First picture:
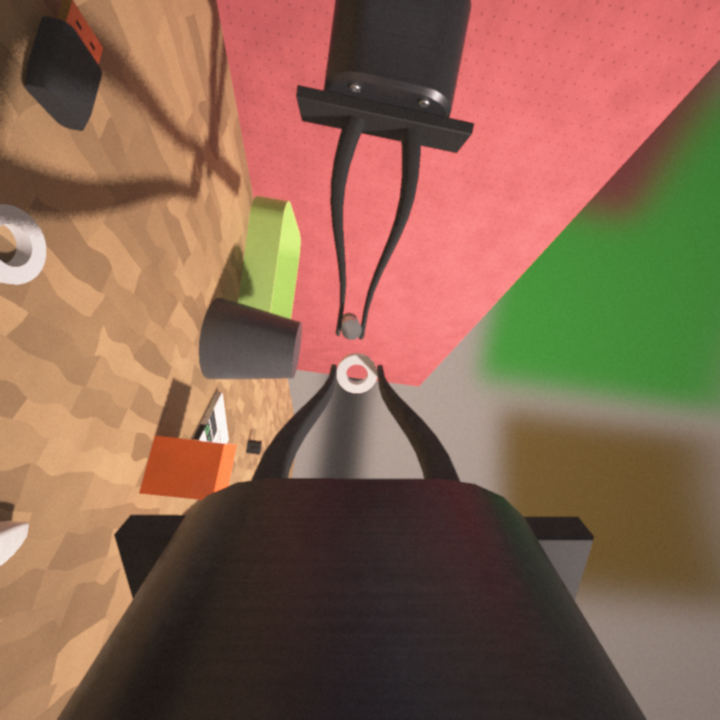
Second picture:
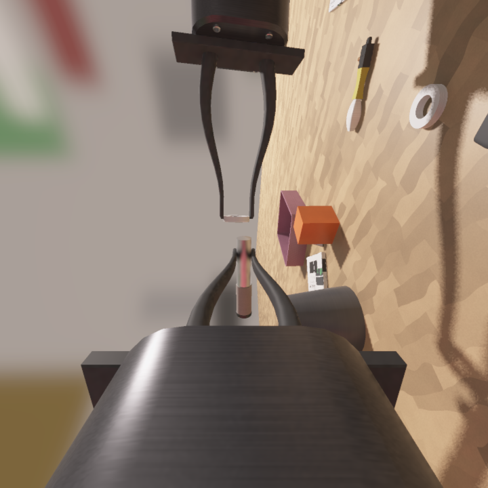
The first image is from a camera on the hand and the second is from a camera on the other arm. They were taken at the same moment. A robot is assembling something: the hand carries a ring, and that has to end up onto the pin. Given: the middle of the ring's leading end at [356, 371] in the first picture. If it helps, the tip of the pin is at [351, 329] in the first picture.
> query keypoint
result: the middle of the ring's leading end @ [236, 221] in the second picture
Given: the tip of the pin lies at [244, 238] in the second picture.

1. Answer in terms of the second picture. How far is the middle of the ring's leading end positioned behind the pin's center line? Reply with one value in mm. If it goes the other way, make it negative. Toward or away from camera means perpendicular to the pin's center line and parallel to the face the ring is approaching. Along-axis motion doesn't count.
21.6

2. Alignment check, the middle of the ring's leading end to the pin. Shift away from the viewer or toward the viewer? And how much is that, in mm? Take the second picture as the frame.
21.6 mm toward

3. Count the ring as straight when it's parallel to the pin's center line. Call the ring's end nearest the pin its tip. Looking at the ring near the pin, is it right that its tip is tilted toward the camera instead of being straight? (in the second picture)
Yes

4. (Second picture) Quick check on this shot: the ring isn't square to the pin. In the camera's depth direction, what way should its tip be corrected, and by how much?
Away from the camera, 8°

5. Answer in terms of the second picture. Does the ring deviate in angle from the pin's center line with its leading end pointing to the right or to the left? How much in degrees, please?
1° left
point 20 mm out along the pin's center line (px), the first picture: [352, 333]
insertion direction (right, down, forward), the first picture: [-0.05, -0.19, 0.98]
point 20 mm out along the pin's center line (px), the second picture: [244, 211]
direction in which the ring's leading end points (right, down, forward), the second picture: [-0.02, 0.98, 0.18]
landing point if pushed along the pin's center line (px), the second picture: [236, 230]
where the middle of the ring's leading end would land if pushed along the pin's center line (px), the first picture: [356, 368]

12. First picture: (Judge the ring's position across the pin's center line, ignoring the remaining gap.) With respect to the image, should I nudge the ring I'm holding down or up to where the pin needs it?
up

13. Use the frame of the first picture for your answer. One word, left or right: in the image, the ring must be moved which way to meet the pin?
left

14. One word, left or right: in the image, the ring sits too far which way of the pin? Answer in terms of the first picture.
right
